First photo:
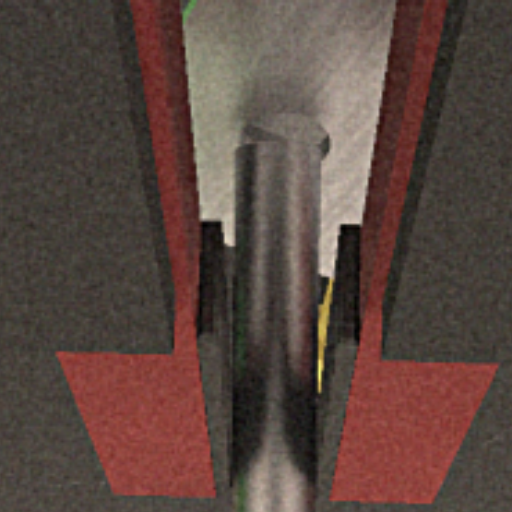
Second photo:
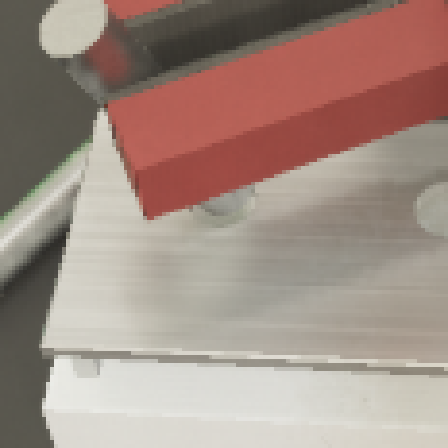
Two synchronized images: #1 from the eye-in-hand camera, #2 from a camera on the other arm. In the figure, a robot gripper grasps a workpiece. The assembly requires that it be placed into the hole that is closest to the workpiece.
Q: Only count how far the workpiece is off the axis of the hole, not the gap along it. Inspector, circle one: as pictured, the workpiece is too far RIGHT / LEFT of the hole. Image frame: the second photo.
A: Right

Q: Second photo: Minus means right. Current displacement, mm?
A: -1 mm

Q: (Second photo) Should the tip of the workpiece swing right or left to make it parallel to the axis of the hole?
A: left

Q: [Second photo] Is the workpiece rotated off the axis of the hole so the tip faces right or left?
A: right

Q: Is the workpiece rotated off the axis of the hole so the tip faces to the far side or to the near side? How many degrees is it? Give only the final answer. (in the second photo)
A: far side, 6.9°

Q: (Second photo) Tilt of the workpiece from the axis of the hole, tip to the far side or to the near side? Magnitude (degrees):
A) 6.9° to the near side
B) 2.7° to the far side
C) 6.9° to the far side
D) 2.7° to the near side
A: C

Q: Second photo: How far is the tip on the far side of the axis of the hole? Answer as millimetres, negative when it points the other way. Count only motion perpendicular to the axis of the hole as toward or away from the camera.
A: 1

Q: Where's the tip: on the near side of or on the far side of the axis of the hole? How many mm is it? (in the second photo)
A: far side, 1 mm
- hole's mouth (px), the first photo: [284, 143]
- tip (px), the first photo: [277, 153]
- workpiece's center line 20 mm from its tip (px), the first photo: [275, 358]
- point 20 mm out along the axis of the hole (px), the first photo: [274, 326]
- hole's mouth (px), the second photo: [222, 199]
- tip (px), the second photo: [225, 186]
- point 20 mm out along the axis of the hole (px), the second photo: [206, 103]
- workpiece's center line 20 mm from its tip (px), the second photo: [160, 117]
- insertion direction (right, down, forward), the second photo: [0.05, 0.67, 0.74]
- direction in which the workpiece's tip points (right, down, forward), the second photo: [0.36, 0.49, 0.79]
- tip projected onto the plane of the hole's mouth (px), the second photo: [226, 194]
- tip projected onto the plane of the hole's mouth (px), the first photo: [278, 137]

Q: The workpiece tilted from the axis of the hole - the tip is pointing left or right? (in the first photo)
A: left

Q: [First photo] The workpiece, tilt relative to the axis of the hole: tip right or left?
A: left
